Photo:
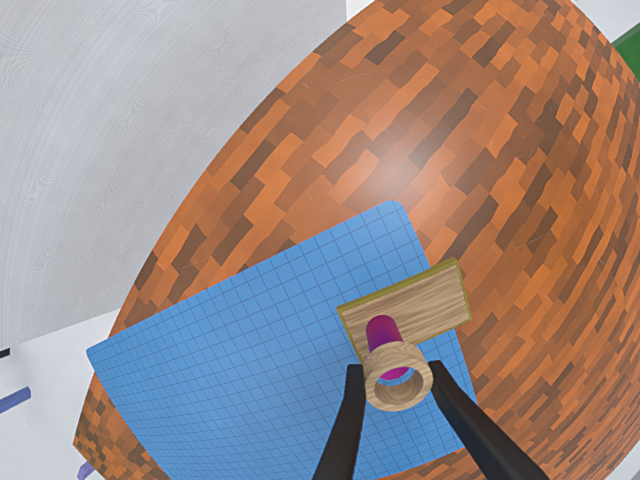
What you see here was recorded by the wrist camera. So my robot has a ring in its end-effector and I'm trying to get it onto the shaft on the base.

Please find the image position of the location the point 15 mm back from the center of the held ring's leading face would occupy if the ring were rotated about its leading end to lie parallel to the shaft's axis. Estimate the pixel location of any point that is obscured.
(398, 384)
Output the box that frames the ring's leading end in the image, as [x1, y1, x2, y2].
[362, 341, 424, 392]
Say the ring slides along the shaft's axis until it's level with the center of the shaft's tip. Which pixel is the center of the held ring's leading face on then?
(389, 355)
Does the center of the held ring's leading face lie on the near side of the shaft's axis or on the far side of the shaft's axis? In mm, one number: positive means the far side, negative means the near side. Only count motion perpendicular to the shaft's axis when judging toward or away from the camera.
-8
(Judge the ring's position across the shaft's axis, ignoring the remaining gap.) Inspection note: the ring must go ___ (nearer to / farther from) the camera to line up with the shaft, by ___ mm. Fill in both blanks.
Farther from, 8 mm
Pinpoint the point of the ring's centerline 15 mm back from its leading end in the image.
(398, 384)
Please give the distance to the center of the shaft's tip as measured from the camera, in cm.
17.8 cm
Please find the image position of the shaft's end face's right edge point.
(410, 358)
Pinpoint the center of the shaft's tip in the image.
(391, 364)
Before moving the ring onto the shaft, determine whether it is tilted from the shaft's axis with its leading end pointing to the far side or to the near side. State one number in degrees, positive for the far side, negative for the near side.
0
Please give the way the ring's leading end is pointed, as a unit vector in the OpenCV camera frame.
[0.07, -0.14, 0.99]
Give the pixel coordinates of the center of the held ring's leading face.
(393, 368)
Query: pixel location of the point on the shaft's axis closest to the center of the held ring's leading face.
(395, 378)
